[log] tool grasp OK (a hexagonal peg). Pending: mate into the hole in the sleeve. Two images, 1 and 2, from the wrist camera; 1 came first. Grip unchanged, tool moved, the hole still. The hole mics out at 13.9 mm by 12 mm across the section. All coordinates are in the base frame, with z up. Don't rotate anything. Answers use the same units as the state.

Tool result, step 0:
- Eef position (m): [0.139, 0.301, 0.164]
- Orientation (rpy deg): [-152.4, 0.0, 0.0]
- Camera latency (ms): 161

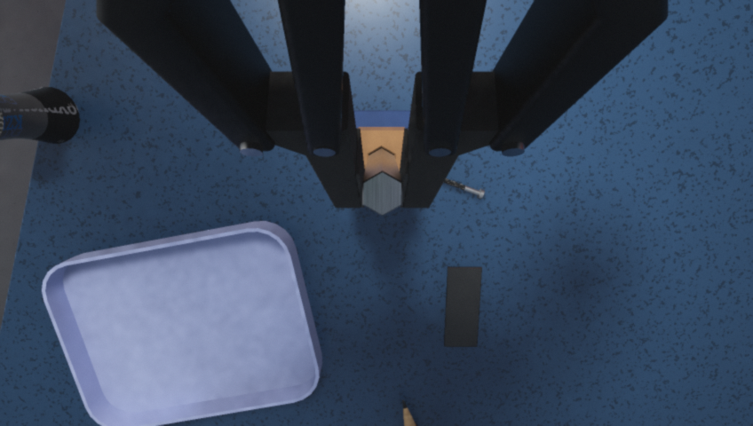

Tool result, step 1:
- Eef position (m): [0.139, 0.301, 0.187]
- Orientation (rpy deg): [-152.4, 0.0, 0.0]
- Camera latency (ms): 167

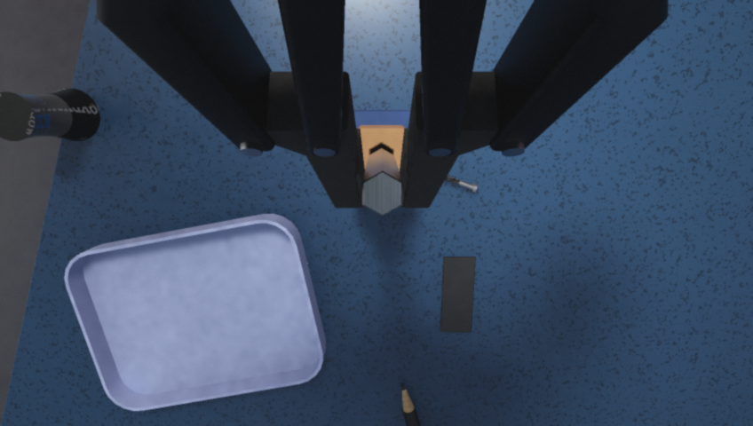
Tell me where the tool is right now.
[0.139, 0.301, 0.187]

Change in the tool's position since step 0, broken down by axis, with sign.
[0.000, 0.000, 0.023]

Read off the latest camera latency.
167 ms

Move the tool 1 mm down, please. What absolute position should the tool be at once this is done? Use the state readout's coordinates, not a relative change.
[0.139, 0.301, 0.186]
